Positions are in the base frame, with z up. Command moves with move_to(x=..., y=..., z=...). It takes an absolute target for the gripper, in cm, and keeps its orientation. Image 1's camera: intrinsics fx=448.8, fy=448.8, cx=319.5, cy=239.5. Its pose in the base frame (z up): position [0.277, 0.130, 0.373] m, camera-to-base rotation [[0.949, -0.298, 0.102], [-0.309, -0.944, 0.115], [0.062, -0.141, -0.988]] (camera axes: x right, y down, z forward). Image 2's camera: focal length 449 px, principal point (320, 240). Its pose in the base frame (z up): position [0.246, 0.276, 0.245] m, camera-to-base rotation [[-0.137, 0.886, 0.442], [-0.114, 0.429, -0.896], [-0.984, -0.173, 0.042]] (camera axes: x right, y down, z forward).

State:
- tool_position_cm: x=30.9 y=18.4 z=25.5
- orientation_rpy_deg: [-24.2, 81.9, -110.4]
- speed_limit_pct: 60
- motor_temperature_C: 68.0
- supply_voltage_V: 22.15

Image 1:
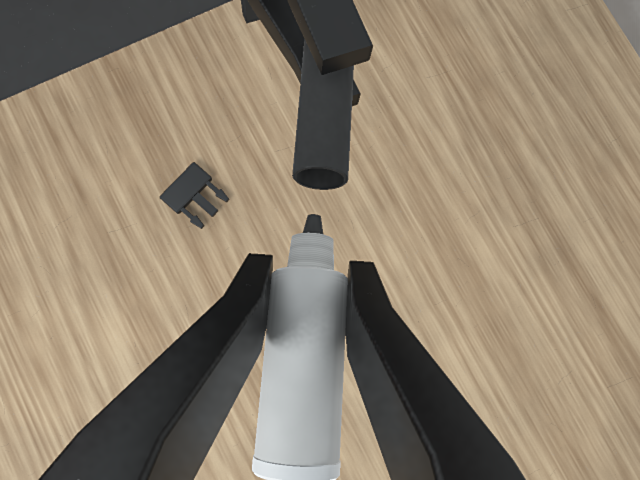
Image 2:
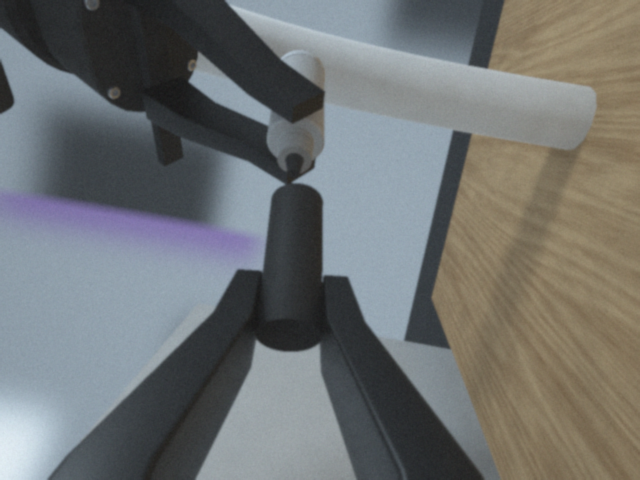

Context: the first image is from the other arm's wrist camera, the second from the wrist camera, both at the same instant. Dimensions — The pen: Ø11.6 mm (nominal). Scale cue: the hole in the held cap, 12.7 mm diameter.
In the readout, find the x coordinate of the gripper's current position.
30.9
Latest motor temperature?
68.0 C
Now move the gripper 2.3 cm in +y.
move_to(x=30.9, y=20.7, z=25.5)
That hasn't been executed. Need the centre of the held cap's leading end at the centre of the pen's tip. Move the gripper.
move_to(x=30.4, y=17.4, z=25.8)
